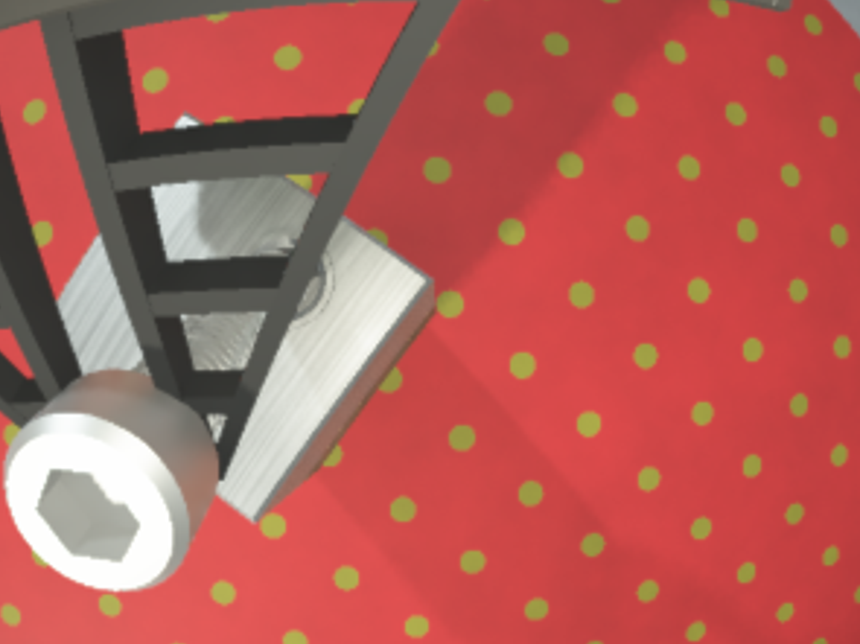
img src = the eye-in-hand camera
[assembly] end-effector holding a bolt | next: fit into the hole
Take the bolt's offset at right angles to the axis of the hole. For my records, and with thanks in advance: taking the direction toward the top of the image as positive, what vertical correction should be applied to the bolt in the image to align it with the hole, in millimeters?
+2 mm
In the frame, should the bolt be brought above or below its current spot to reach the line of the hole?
Above
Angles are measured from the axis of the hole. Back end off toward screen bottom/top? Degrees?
Toward screen bottom, 22.9°
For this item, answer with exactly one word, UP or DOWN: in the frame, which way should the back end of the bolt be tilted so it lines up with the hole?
UP
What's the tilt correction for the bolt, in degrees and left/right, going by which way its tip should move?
1.6° left
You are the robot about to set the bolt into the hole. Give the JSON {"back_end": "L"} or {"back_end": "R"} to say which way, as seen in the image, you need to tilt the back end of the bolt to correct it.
{"back_end": "R"}
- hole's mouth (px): (283, 280)
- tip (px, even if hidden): (274, 282)
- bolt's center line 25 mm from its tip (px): (244, 317)
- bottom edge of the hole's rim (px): (283, 314)
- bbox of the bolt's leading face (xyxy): [245, 252, 305, 312]
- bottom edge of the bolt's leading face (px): (278, 312)
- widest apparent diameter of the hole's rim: 70 px
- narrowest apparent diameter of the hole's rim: 66 px
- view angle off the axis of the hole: 15.0 degrees
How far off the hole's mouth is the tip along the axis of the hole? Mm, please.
Hard to tell from this far: probably 2 to 20 mm. A closer look would help.
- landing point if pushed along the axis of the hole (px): (283, 287)
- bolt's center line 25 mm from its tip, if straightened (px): (244, 267)
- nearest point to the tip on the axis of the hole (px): (274, 275)
